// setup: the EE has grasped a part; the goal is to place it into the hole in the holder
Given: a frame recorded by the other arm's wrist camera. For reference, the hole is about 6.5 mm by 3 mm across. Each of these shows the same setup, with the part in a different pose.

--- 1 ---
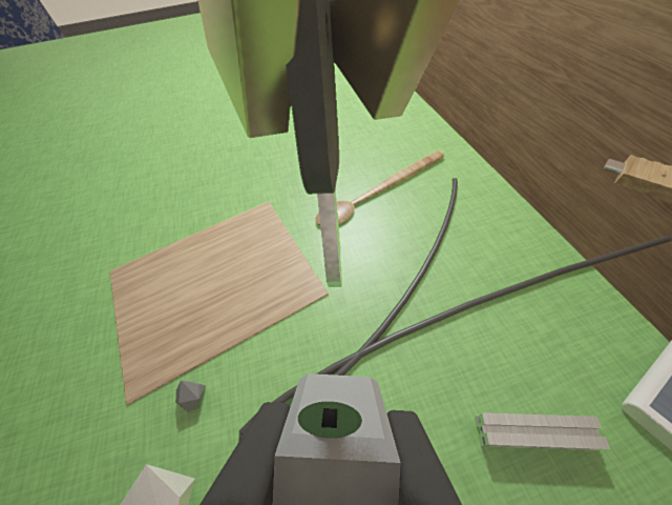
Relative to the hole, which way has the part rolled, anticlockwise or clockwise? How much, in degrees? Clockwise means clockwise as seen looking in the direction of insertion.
2° clockwise

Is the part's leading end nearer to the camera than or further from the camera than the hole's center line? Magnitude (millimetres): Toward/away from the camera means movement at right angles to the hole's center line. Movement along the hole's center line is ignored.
4.2 mm further

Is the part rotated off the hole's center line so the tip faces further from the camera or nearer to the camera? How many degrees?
30° further

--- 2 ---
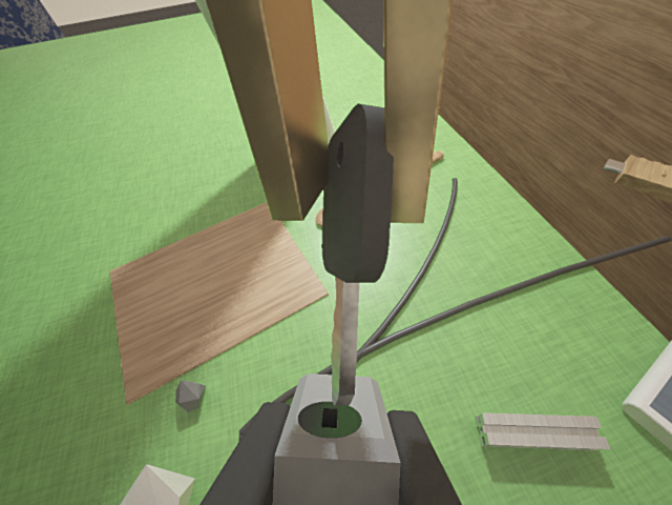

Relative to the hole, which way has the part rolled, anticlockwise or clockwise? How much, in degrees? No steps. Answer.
16° anticlockwise

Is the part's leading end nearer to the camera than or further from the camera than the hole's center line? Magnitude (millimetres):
5.3 mm nearer

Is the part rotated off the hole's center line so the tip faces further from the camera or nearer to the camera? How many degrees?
2° further

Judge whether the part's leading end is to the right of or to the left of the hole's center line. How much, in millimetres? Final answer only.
1.9 mm right

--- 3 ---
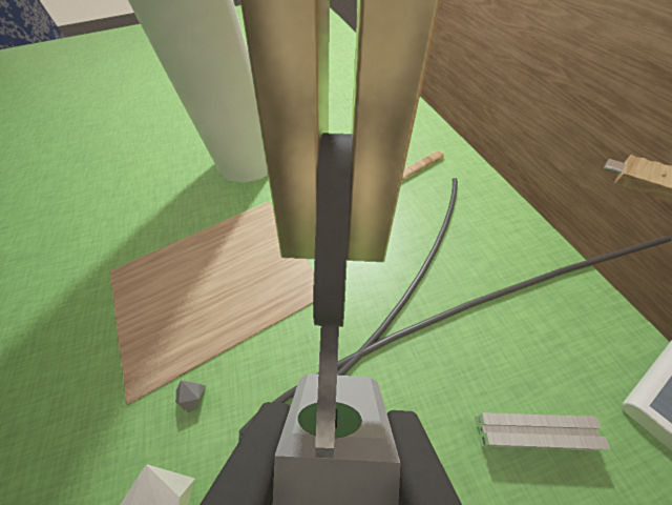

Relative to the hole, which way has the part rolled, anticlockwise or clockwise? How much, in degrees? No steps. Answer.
0°

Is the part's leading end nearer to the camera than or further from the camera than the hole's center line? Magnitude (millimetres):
10.2 mm nearer

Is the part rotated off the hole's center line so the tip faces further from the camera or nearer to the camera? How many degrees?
0°

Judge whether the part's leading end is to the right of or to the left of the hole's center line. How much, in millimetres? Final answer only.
0.6 mm left

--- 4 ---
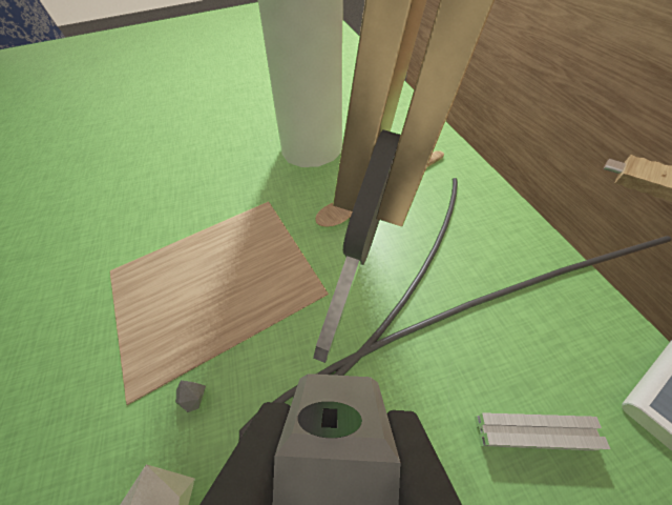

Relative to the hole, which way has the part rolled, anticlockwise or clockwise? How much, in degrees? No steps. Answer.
7° clockwise

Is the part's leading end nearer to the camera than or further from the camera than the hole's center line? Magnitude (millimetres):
4.6 mm further

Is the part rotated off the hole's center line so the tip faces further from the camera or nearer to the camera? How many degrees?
6° nearer

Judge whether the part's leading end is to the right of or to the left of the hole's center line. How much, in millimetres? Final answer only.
2.5 mm left

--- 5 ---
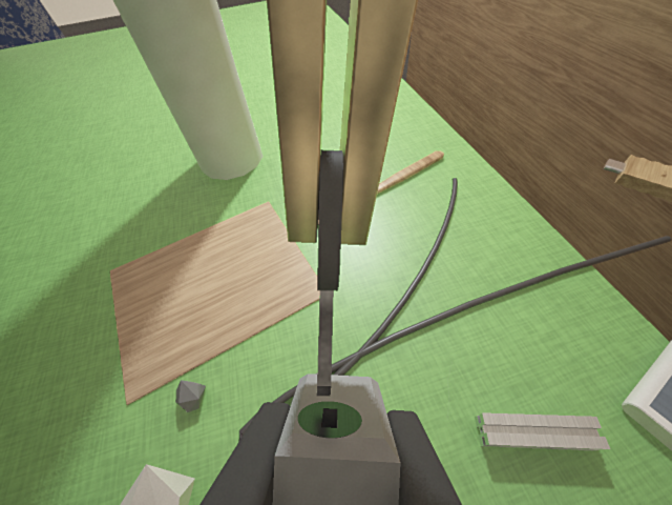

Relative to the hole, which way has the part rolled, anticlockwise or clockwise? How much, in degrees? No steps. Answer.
4° anticlockwise

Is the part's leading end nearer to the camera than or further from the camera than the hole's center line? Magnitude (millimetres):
3.8 mm further

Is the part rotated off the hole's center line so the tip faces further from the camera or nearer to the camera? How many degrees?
0°

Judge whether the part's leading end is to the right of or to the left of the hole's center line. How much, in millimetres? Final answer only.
1.5 mm left

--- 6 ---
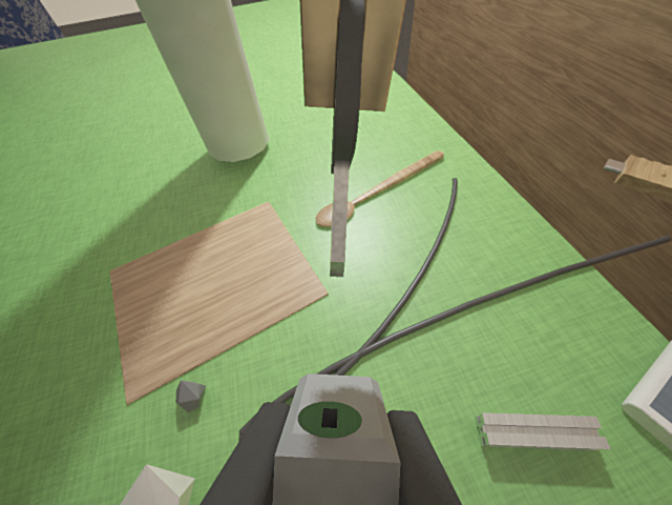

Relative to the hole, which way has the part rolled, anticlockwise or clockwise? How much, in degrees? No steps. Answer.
3° anticlockwise

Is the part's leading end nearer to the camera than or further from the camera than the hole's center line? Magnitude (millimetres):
1.9 mm further

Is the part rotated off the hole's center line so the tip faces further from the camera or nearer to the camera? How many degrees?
0°

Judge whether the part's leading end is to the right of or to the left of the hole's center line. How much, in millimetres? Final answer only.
0.0 mm

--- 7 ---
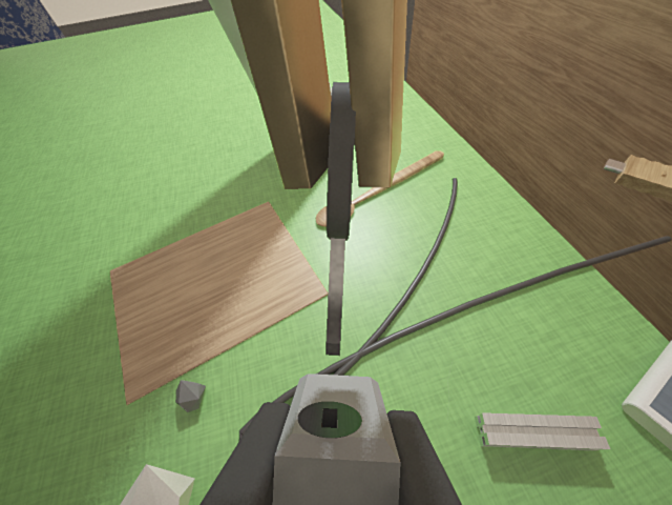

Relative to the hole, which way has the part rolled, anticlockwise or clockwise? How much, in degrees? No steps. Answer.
0°

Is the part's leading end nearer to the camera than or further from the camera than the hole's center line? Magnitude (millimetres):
0.0 mm

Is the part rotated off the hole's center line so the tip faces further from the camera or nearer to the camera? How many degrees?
0°

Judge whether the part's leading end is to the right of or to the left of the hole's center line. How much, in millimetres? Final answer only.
0.1 mm right

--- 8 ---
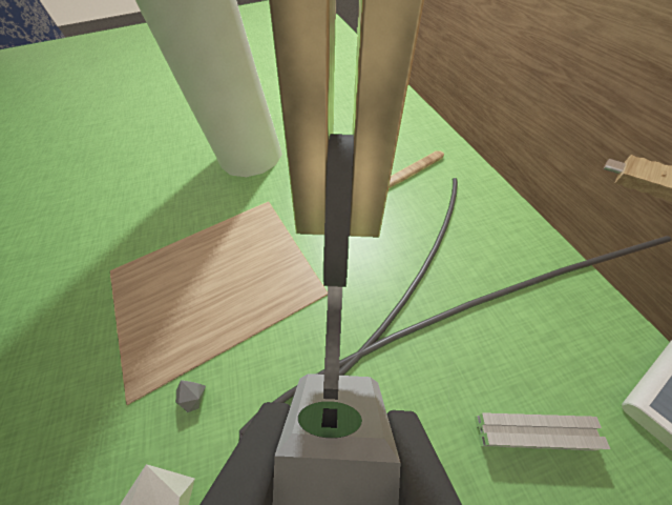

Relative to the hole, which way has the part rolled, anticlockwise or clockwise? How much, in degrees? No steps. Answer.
0°

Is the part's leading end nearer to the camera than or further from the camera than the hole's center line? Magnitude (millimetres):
0.0 mm

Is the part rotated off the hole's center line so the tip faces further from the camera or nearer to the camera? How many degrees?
0°

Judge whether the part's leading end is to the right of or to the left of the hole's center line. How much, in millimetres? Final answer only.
0.0 mm
